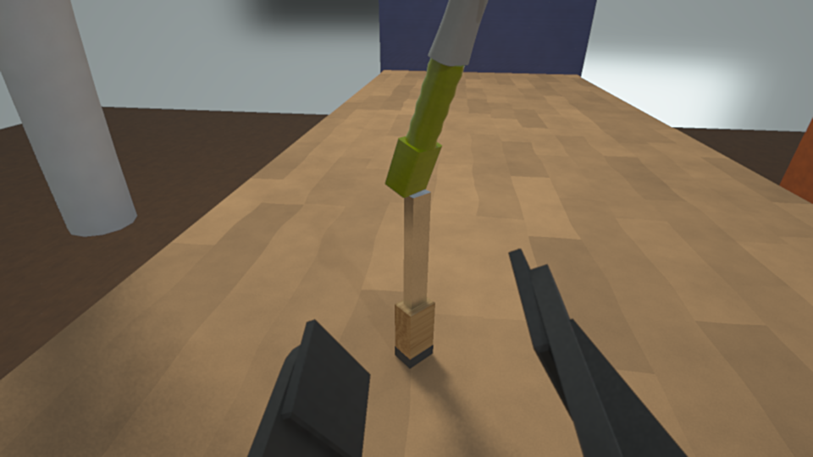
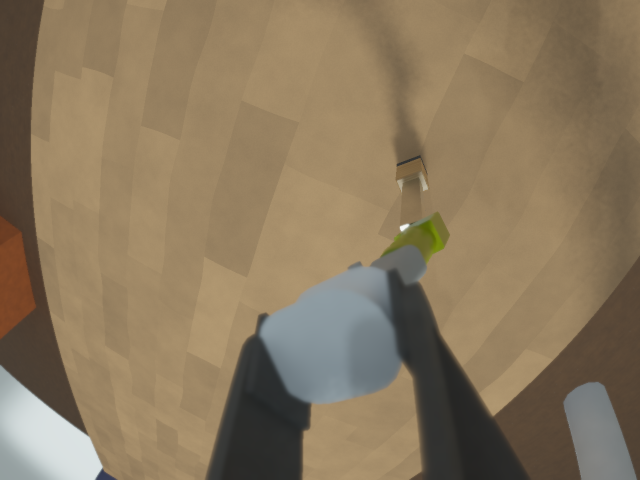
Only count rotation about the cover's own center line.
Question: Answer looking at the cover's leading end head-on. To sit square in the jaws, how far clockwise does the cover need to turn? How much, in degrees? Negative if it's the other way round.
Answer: -6
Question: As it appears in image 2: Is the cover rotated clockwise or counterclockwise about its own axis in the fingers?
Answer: Counterclockwise
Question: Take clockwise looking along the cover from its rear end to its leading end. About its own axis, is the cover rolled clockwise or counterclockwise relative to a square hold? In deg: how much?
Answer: Counterclockwise, 6 degrees
